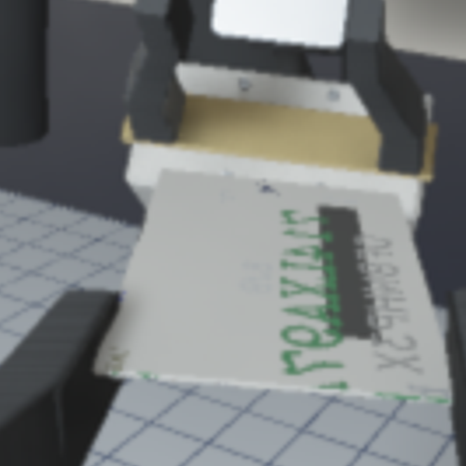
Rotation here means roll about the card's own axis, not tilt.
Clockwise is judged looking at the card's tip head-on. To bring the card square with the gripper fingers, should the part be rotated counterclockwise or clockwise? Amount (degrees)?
clockwise, 8°

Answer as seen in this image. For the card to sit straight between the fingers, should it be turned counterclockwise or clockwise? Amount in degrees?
counterclockwise, 8°
